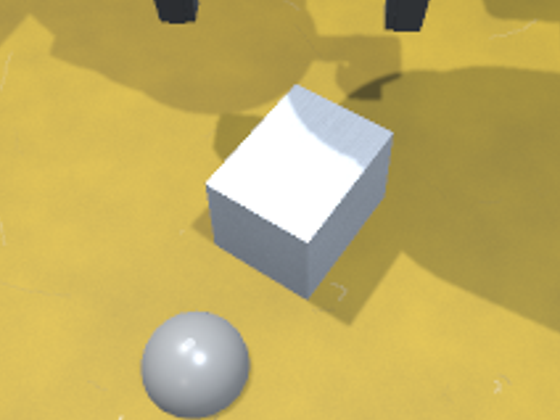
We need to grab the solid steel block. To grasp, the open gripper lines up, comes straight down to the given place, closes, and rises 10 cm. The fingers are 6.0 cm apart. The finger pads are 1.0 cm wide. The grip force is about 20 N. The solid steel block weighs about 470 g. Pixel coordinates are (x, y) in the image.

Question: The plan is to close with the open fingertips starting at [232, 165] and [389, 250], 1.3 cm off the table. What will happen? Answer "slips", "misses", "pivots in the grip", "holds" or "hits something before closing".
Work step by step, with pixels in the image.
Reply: Way in: clear.
The fingers overlap it by 2.1 cm from their tips.
Width at the pads: 3.6 cm
Once gripped, the pads press on it head-on.
Weight: about 470 g
Center of mass: [301, 190], 0.2 cm horizontally from the middle of where it's gripped
The pads can hold that.
Answer: holds
